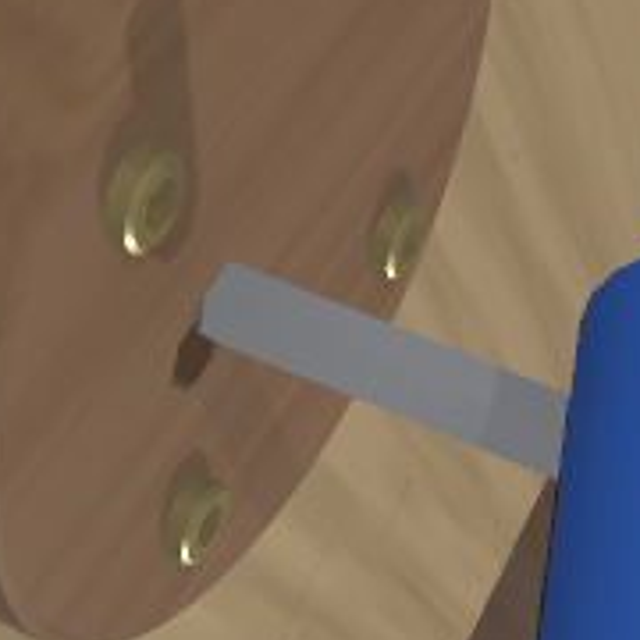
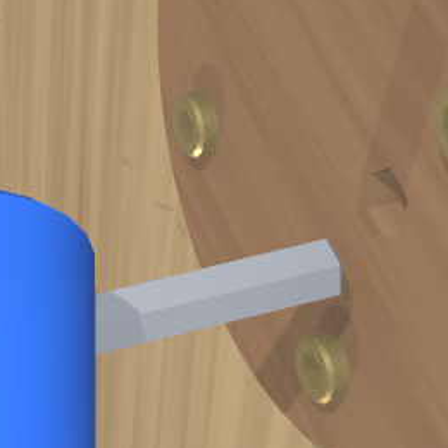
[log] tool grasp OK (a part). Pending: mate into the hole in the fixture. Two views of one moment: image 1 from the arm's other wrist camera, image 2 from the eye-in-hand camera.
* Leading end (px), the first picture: (218,299)
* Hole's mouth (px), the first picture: (195,351)
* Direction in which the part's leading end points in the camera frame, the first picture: [-0.88, -0.36, 0.31]
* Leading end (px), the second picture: (329,267)
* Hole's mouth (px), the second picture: (387,203)
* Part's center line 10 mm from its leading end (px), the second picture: (187,301)
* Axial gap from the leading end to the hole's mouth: 0.002 m
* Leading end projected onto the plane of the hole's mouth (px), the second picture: (358,260)
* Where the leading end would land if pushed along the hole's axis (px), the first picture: (181,283)
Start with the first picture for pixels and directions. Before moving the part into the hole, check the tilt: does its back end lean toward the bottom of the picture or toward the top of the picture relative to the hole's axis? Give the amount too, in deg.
2° up
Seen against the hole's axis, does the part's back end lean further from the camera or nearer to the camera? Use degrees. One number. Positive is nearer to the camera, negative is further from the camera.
3
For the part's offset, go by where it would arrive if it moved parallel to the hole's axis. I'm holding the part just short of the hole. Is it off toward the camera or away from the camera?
It's off toward the camera.
